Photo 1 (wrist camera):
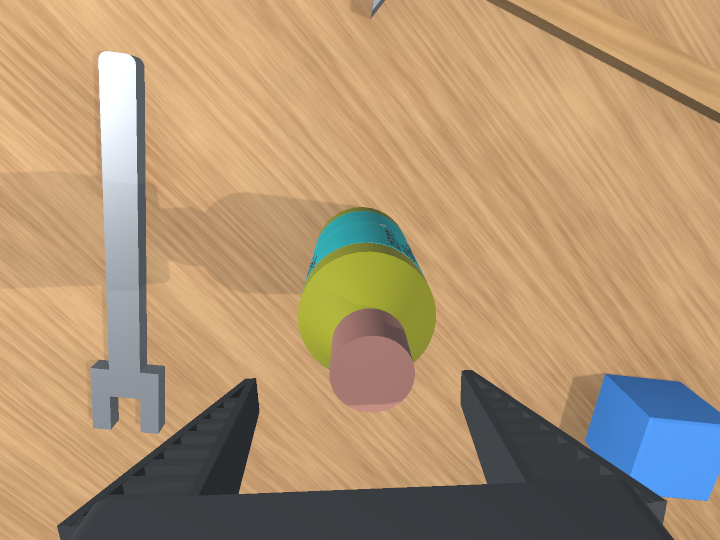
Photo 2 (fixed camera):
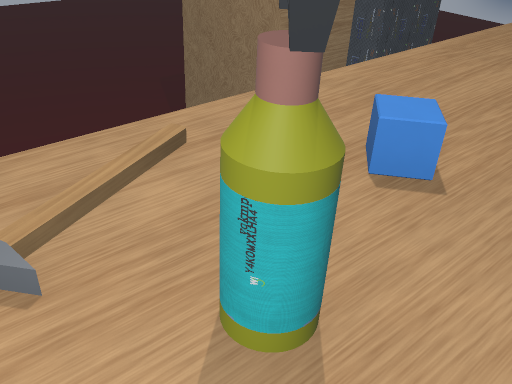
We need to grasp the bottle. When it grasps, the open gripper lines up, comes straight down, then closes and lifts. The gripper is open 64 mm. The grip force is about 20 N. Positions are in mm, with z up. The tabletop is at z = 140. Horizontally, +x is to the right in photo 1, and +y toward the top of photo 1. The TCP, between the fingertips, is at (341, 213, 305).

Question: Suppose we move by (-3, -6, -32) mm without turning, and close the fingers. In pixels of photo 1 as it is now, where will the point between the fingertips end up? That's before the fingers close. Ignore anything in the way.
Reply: (349, 360)

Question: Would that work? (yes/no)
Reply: yes
